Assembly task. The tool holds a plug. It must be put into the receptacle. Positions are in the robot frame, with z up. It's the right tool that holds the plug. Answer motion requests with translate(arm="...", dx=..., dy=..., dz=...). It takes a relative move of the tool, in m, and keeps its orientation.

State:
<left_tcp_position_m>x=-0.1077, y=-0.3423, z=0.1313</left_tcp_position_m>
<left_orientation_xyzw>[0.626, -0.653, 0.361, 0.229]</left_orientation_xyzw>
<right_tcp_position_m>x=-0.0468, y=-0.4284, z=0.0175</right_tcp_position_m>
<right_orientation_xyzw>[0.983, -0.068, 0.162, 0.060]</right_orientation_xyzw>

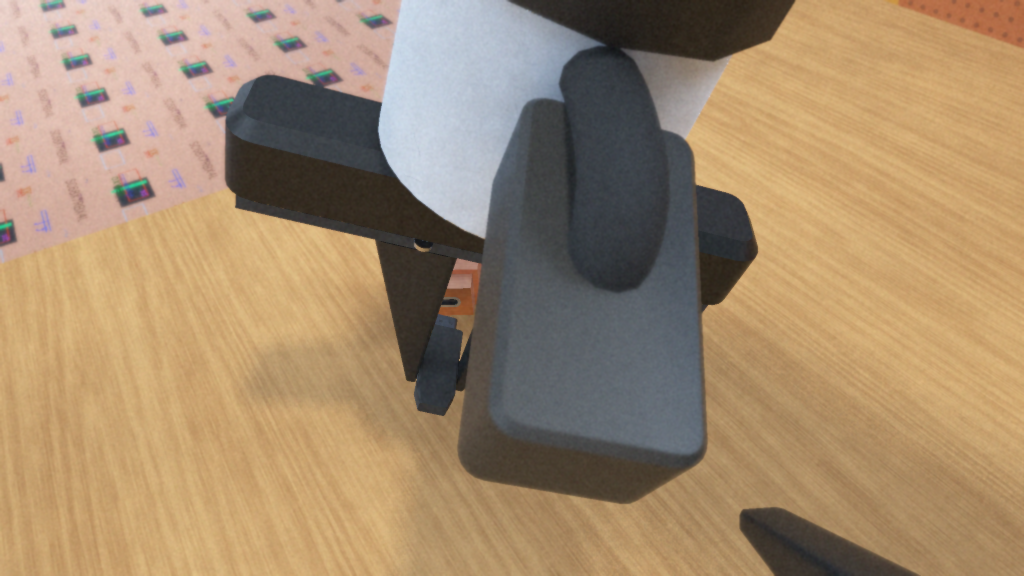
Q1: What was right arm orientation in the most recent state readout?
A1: [0.983, -0.068, 0.162, 0.060]
